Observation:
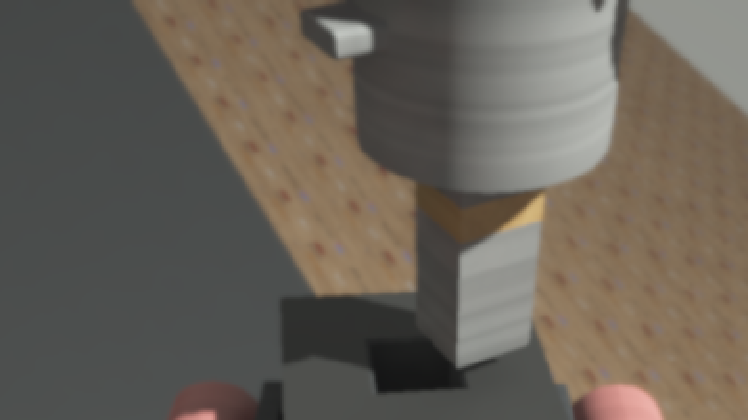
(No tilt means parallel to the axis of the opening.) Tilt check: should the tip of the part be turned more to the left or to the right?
left
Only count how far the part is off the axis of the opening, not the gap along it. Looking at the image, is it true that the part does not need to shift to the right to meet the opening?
Yes
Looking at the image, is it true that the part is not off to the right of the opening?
No
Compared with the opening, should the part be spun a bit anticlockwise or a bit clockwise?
clockwise
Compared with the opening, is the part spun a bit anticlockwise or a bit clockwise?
anticlockwise
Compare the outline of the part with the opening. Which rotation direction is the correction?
Clockwise
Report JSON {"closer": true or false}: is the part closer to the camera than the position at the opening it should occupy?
{"closer": false}
